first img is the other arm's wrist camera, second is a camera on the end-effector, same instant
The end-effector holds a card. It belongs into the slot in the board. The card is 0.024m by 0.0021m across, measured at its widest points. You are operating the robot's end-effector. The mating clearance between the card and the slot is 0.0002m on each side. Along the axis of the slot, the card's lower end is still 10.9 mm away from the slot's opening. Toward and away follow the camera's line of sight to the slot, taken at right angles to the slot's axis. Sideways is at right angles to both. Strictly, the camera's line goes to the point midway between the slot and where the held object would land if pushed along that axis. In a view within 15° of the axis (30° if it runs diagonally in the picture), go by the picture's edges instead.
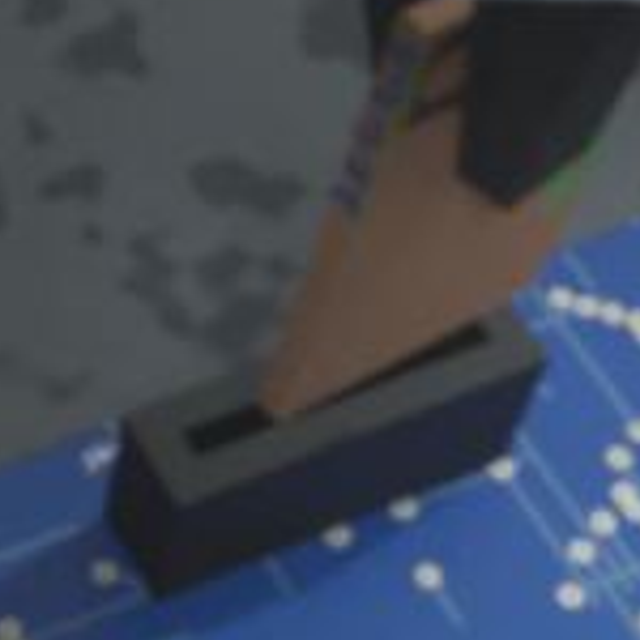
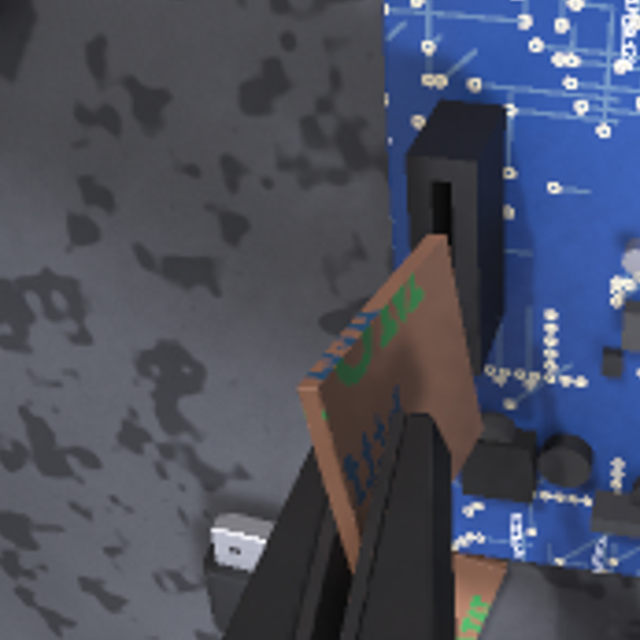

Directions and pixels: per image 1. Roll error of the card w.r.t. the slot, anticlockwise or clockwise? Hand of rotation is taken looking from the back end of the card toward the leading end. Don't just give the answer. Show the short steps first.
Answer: Across its leading end, its midline runs from (388, 334) to (410, 354)
Matched to the slot, that would run from (390, 333) to (407, 355)
So it's rolled about 11° anticlockwise
So: anticlockwise
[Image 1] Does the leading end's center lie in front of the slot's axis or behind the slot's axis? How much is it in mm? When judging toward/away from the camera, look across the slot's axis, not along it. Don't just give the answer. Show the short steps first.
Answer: Image 1: leading end at (399, 344), slot at (338, 385)
Image 2: leading end at (456, 334), slot at (444, 271)
Let g be the gap along the axis, d the offset away from image 1's camera, and s the offset to the right in image 1
s ≈ 2.9 mm
In image 1 it looks 3.8 mm out along the axis: 0.59 g + 0.81 d - 0.01 s = 3.8
In image 2 it looks 5.6 mm out along the axis: 0.62 g - 0.32 d - 0.72 s = 5.6
Solving: g = 10.8 mm, d = -3.1 mm
So: 3.1 mm in front
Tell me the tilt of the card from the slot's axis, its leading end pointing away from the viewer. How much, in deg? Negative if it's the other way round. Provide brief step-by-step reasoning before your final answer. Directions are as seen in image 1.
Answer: Leading end at (399, 344)
10 mm back along its center line: (444, 235)
If it were straight, that would be at (432, 252)
The difference has a component of 20.6 px away from the viewer
At about 12.42 px/mm, that's 20.6 / 12.42 = 1.7 mm
Its back end leans asin(1.7 / 10) = 10° that way, so its leading end points toward the viewer
So: -10
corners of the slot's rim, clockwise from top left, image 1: (179, 431), (475, 315), (494, 340), (196, 458)
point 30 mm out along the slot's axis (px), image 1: (431, 105)
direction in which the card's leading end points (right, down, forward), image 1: [-0.11, 0.63, 0.77]
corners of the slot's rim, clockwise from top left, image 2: (430, 180), (451, 182), (457, 354), (438, 352)
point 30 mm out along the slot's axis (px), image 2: (367, 445)
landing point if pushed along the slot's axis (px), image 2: (480, 278)
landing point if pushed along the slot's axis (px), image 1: (366, 433)
